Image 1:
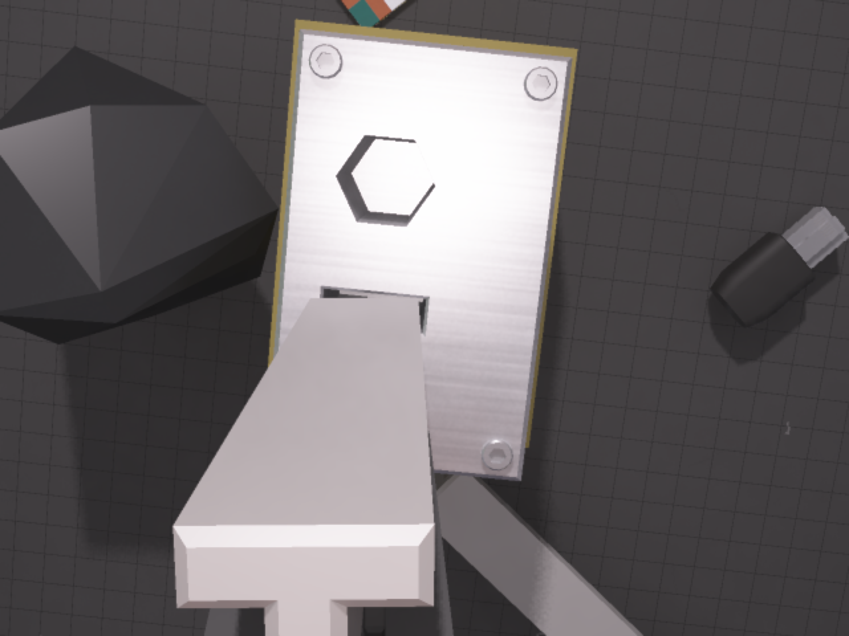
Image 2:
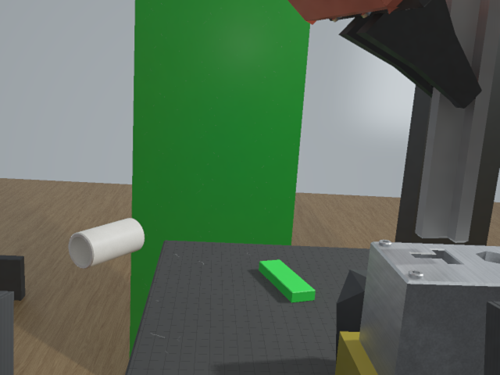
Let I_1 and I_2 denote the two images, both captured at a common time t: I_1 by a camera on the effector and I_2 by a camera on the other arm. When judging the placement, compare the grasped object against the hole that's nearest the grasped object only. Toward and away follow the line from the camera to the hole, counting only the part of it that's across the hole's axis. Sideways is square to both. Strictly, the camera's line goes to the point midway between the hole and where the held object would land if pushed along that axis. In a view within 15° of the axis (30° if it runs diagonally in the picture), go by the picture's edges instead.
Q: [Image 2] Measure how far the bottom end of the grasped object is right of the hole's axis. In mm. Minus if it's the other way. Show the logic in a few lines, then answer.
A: Tip at (437, 236), hole at (433, 255)
Gap along the axis ≈ 9.2 mm
Pushed straight in, it lands at (434, 255)
Its miss has a component of 1.0 px right
Scale that way ≈ 2.26 px/mm
Offset = 1.0 / 2.26 = 0.4 mm
Answer: 0.4
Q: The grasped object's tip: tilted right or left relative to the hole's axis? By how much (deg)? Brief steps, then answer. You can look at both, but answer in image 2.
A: Tip at (437, 236)
50 mm back along its center line: (451, 130)
If it were straight, that would be at (453, 130)
The difference has a component of 1.4 px left
At about 2.39 px/mm, that's 1.4 / 2.39 = 0.6 mm
Its tail end leans asin(0.6 / 50) = 1° that way, so its tip points right
Answer: 1° right
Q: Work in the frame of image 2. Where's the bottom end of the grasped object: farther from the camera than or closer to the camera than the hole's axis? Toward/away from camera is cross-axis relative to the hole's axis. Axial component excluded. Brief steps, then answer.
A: Tip at (437, 236), hole at (433, 255)
Gap along the axis ≈ 9.2 mm
Pushed straight in, it lands at (434, 255)
Its miss has a component of 0.5 px farther from the camera
Scale that way ≈ 0.65 px/mm
Offset = 0.5 / 0.65 = 0.8 mm
Answer: farther
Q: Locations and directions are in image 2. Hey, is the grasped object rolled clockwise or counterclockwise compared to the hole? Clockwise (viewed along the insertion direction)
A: counterclockwise
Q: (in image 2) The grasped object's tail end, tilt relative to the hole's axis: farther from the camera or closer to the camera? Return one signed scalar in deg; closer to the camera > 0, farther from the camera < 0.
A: 1
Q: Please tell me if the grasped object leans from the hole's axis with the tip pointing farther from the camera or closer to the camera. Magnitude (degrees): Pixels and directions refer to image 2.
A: 1° farther
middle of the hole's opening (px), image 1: (370, 344)
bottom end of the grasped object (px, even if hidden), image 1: (365, 349)
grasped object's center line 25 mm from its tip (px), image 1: (358, 382)
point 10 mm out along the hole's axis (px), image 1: (367, 354)
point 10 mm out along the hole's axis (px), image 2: (436, 235)
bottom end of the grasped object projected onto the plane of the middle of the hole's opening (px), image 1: (367, 340)
